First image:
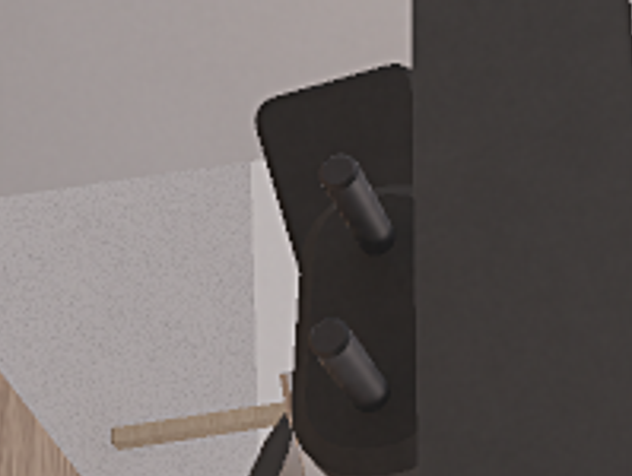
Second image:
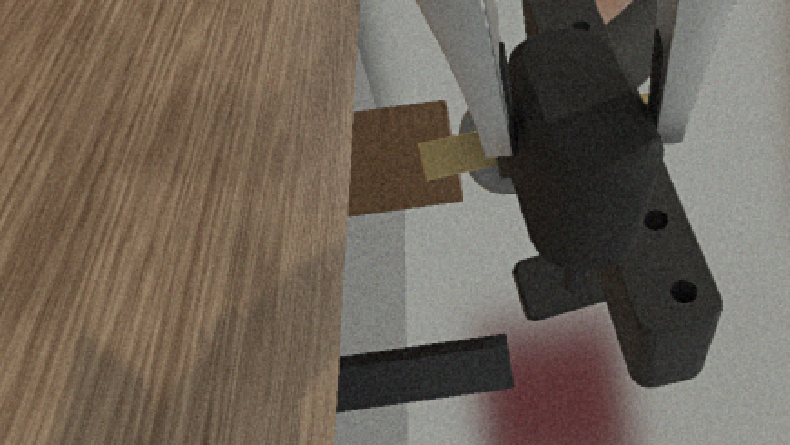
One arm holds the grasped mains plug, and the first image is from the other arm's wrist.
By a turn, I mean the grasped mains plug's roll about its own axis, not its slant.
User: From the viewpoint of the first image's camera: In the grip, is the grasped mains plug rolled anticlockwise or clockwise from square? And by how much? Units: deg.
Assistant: 14° clockwise

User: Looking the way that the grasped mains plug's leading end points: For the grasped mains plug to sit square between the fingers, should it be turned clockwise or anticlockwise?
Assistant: Clockwise

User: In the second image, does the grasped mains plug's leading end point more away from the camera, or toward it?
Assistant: Away

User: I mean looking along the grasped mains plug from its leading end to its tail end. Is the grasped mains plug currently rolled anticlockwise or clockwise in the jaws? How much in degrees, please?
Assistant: 14° clockwise
